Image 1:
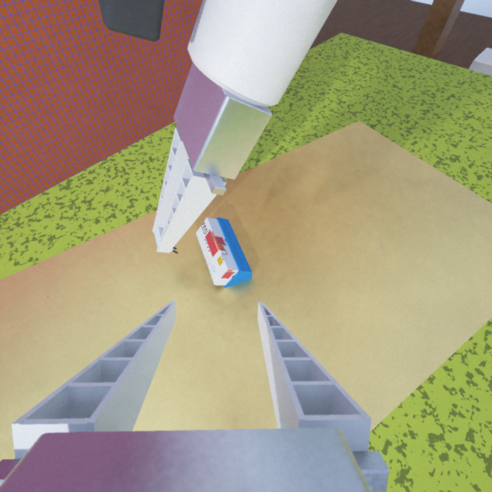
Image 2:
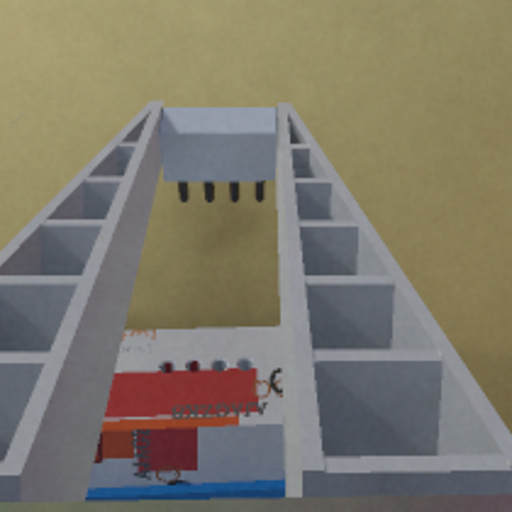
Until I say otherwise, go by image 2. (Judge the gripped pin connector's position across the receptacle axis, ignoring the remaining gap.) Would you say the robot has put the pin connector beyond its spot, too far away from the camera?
Yes

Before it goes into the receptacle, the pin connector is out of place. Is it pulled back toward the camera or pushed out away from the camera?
Pushed out

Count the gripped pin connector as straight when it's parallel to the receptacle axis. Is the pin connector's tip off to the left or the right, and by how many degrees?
The right, 1.9°

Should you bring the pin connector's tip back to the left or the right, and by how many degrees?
The left, 1.9°

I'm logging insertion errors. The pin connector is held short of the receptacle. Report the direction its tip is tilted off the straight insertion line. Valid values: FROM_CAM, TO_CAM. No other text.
FROM_CAM

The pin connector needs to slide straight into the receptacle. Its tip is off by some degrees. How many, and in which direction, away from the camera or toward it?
24.9 degrees, away from the camera.

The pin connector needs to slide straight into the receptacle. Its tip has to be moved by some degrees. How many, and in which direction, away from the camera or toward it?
24.9 degrees, toward the camera.

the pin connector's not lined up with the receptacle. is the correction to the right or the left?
to the left

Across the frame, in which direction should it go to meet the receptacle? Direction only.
left
